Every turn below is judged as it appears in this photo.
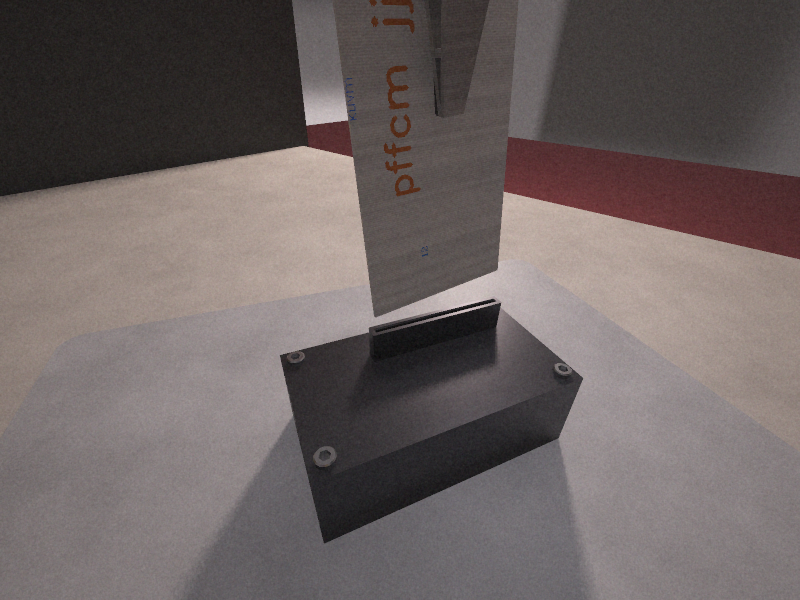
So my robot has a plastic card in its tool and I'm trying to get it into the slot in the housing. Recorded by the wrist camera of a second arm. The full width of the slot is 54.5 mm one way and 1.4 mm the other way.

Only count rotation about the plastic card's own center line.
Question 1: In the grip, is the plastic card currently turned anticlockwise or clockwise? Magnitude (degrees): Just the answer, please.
anticlockwise, 8 degrees
